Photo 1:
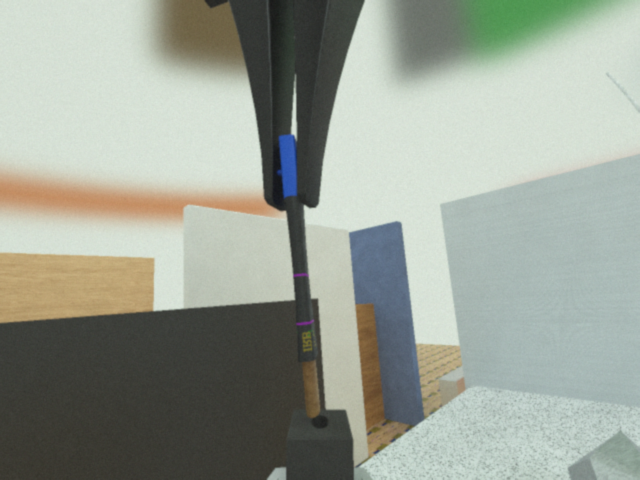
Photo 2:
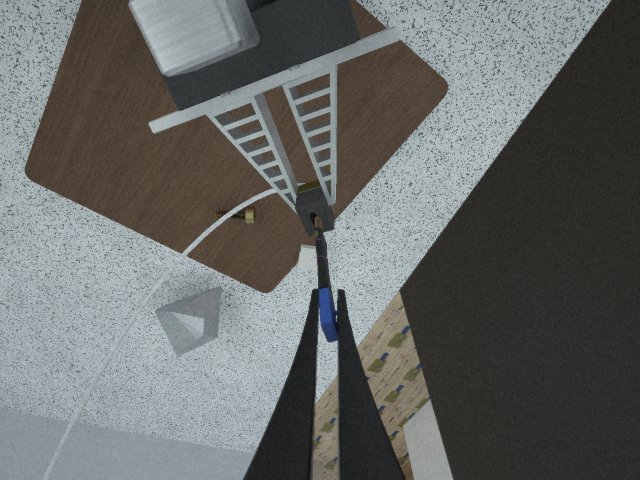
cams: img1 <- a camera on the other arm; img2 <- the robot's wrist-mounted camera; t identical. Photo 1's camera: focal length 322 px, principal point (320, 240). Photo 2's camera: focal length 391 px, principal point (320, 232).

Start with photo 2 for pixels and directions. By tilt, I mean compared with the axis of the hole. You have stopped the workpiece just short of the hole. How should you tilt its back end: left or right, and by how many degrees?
Left, 5°

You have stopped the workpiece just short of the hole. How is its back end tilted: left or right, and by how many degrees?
Right, 5°

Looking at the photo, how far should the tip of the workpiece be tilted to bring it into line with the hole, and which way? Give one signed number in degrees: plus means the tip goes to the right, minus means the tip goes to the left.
5°

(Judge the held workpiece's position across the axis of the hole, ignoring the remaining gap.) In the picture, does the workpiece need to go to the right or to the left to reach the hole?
It needs to go to the left.

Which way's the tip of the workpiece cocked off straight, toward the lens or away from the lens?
Away

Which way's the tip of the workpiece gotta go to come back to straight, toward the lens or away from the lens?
Toward

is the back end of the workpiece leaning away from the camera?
no

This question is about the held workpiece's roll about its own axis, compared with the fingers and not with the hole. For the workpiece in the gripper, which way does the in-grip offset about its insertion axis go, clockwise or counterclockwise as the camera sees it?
counterclockwise

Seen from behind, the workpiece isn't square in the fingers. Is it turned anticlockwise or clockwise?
anticlockwise

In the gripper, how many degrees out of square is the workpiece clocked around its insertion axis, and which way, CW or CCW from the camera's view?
16° CCW
